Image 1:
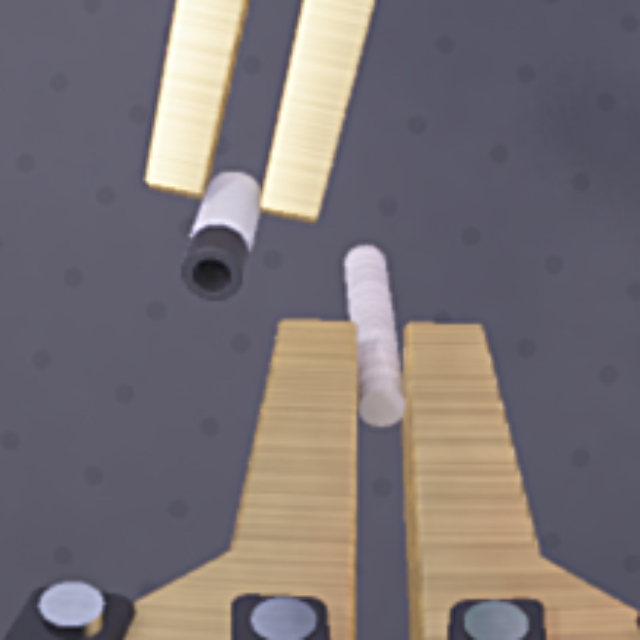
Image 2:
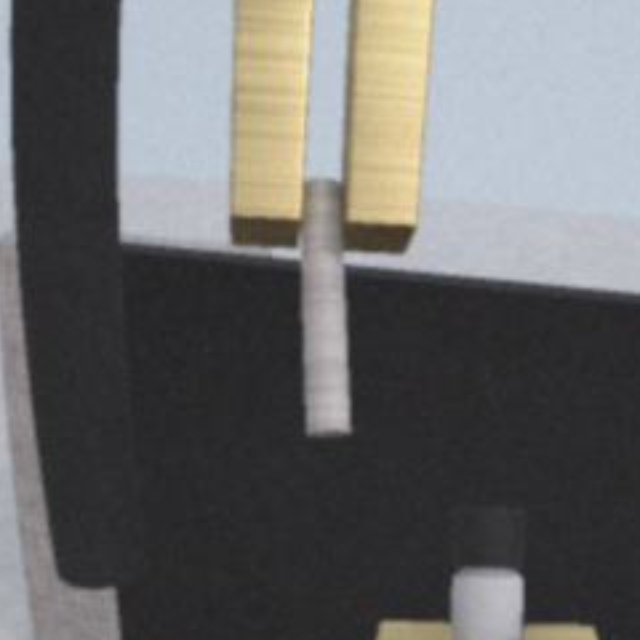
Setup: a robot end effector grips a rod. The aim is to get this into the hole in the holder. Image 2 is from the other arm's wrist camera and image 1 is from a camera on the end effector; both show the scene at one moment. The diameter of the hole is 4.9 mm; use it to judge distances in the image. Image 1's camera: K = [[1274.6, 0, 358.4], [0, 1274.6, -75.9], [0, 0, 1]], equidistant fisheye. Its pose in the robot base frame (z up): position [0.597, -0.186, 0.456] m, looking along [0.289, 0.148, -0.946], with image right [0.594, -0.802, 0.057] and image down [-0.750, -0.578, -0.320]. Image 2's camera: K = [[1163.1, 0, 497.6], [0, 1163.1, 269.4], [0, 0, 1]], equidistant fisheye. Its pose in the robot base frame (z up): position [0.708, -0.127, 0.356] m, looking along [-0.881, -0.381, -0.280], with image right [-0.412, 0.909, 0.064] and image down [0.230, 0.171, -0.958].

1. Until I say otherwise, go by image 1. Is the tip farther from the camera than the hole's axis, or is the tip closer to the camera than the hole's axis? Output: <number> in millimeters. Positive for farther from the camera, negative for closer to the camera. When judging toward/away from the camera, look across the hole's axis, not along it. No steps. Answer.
-9.7
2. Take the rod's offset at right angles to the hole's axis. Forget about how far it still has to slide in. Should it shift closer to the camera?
No
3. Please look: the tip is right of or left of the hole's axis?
Right
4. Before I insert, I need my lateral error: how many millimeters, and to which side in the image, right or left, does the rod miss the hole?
18.2 mm, right
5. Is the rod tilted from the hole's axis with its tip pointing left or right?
Left
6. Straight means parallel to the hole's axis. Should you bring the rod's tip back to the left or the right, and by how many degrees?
The right, 5°
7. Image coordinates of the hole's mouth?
(211, 275)
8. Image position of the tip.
(365, 263)
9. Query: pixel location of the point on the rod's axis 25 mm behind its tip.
(379, 385)
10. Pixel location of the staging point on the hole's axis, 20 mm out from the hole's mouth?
(186, 362)
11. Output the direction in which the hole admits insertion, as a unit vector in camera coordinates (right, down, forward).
[0.04, -0.24, 0.97]
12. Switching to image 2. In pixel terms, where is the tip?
(328, 433)
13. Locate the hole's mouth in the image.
(489, 509)
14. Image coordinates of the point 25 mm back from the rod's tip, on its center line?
(321, 215)
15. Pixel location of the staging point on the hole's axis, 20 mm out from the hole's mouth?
(493, 342)
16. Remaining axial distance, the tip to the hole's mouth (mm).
6.7 mm
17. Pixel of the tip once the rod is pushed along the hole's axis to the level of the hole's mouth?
(325, 494)
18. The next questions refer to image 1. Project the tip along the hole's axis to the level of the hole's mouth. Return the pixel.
(367, 236)
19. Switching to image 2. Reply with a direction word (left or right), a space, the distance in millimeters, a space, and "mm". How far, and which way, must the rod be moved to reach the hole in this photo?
right 18.3 mm
